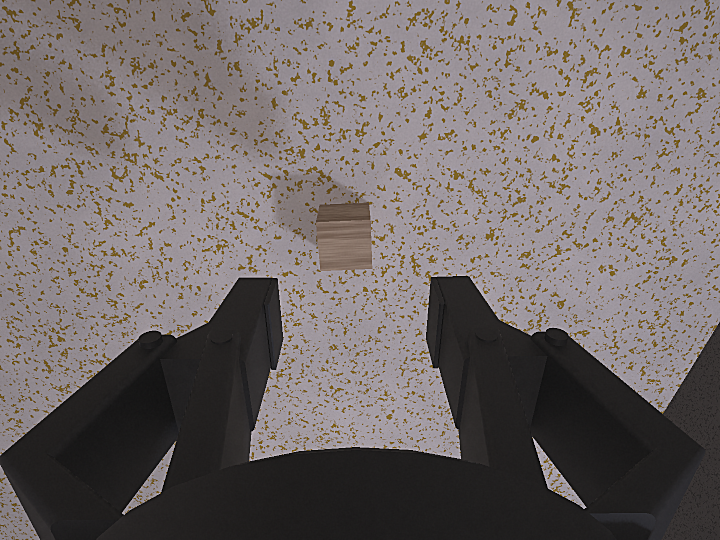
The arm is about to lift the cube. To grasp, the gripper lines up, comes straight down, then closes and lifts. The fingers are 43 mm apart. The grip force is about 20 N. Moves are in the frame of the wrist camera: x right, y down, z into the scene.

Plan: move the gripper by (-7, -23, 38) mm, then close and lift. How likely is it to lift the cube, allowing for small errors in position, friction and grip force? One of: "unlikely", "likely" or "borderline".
borderline

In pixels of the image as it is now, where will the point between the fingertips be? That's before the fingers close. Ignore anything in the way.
(337, 240)
